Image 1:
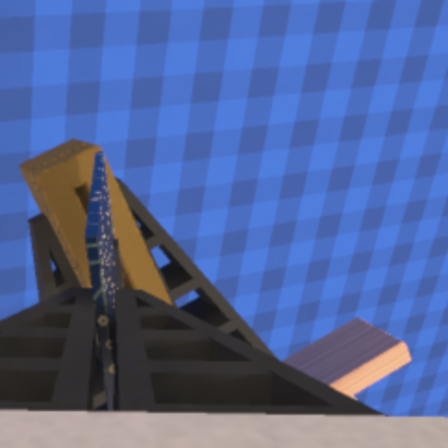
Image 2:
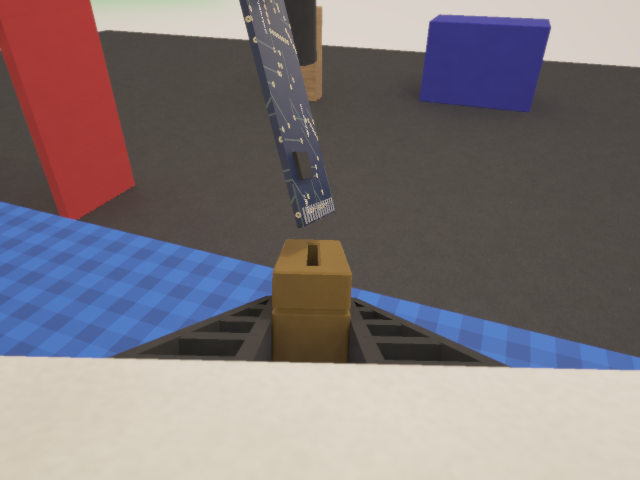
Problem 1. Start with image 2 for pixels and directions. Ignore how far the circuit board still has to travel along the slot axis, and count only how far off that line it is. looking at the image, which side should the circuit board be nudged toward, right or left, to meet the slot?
left
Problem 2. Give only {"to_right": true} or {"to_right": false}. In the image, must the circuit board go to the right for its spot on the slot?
{"to_right": false}
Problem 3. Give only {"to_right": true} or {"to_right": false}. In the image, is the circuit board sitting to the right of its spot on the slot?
{"to_right": true}
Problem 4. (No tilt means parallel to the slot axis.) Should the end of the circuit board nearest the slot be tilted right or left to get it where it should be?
left
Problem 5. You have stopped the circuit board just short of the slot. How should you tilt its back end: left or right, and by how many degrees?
Right, 15.6°
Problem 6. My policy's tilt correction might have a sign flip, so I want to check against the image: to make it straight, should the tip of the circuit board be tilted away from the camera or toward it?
The tip should be tilted away from the camera.
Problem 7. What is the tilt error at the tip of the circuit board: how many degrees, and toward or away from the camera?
2.0° toward the camera
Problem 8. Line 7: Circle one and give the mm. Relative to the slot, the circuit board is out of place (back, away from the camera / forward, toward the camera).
Back, away from the camera, 7 mm
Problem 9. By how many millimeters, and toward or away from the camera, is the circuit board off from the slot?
7 mm away from the camera.
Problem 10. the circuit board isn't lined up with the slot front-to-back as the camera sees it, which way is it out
back, away from the camera
